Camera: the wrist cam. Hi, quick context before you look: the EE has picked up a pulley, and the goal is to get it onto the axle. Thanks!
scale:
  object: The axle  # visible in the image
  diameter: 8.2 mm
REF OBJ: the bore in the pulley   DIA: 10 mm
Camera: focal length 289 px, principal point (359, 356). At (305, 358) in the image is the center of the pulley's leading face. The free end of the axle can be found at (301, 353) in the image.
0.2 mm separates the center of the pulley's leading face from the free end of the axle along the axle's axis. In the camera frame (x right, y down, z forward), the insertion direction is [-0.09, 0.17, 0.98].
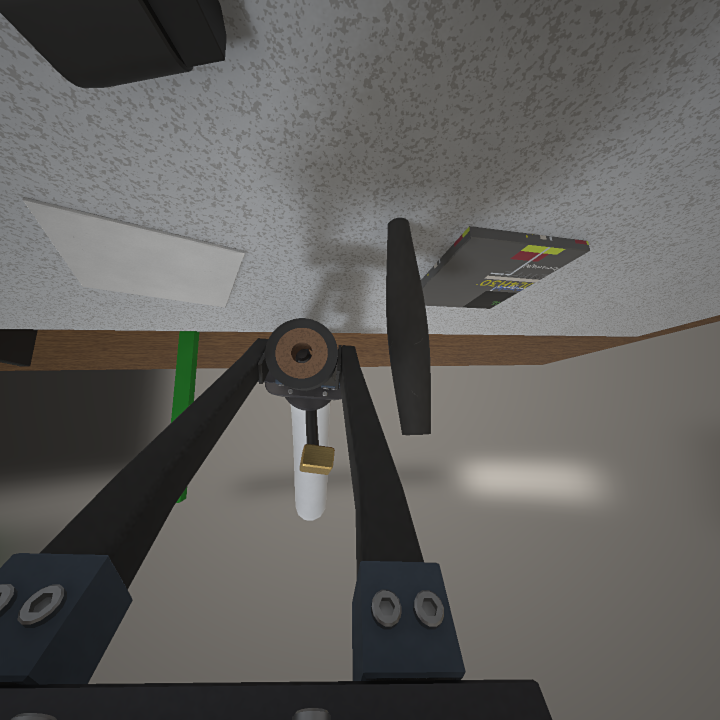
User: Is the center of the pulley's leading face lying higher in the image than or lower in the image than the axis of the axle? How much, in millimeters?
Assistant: Lower, 3 mm

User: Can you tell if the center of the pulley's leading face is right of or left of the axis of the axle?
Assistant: Right
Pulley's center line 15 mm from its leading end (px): (302, 353)
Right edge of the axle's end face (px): (307, 353)
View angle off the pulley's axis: 11°
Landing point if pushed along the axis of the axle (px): (305, 358)
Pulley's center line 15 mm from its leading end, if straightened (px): (302, 352)
